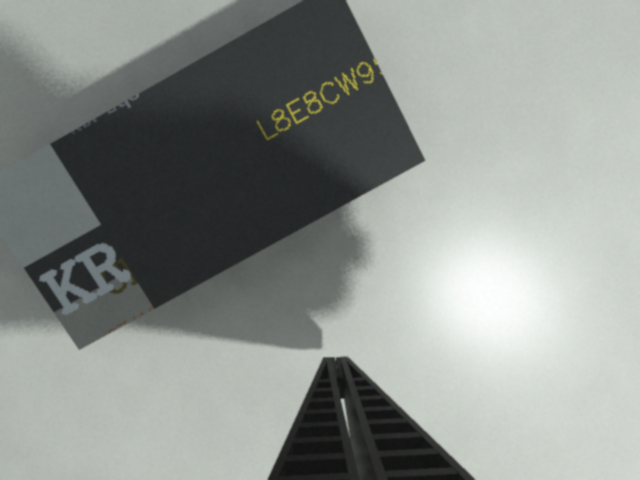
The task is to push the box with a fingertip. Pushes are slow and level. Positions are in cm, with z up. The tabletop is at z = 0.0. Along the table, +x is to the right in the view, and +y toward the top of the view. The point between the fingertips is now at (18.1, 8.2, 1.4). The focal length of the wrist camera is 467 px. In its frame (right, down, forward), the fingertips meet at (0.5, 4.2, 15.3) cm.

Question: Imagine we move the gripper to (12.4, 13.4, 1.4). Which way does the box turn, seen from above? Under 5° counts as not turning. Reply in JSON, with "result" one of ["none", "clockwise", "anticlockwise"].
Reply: {"result": "clockwise"}
